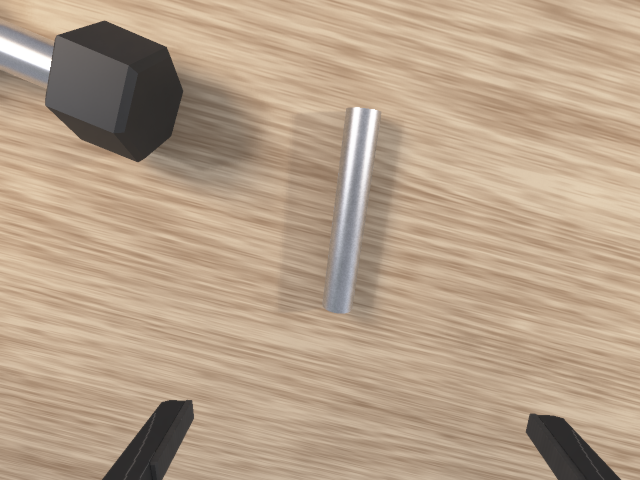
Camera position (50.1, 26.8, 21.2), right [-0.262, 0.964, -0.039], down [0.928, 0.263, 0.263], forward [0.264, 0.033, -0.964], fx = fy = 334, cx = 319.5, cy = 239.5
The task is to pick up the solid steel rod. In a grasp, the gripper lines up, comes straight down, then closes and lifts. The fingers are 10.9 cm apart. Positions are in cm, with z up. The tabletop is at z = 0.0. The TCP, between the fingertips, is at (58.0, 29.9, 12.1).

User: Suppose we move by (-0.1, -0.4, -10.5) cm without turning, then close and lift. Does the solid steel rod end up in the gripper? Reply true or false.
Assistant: false

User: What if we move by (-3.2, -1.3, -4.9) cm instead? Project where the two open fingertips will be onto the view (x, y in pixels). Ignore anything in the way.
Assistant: (220, 262) and (466, 269)

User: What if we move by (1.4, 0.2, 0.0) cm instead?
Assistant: (193, 443) and (514, 457)

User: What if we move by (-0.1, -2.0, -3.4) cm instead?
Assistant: (180, 335) and (436, 343)
